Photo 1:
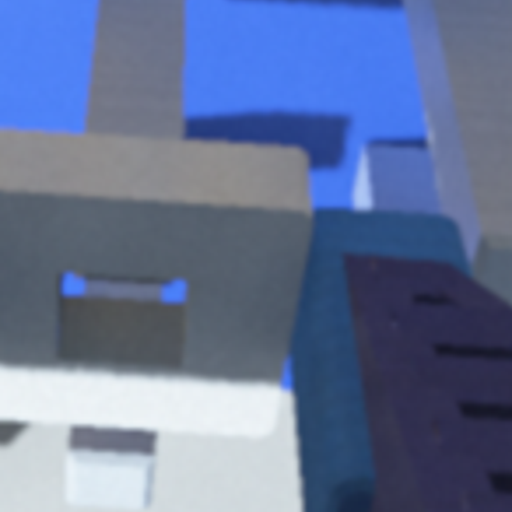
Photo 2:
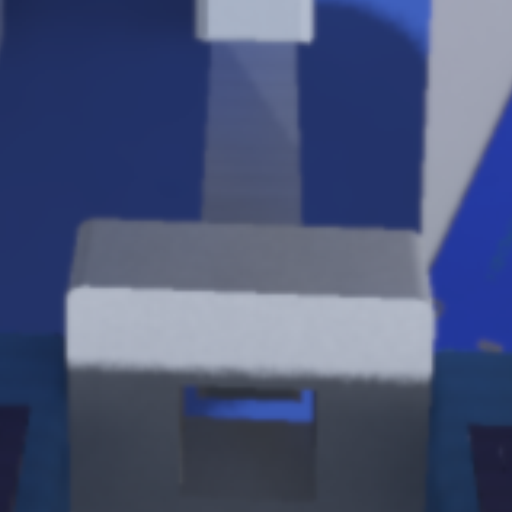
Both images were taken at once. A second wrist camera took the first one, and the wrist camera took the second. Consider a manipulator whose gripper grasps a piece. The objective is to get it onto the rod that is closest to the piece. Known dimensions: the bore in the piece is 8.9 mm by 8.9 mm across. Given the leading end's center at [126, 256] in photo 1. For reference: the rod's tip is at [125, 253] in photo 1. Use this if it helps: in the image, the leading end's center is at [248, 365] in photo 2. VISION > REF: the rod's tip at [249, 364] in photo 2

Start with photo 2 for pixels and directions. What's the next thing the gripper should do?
It's lined up and straight, so push it straight on.
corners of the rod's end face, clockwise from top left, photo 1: [84, 221], [169, 226], [164, 285], [82, 279]
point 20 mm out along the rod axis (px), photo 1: [109, 491]
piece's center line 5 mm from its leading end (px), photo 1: [122, 308]
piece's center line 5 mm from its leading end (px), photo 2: [247, 427]
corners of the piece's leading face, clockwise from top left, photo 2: [78, 215], [423, 227], [411, 509], [83, 494]
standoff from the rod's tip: 0.2 mm
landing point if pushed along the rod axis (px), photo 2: [248, 363]
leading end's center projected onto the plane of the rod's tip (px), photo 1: [126, 254]
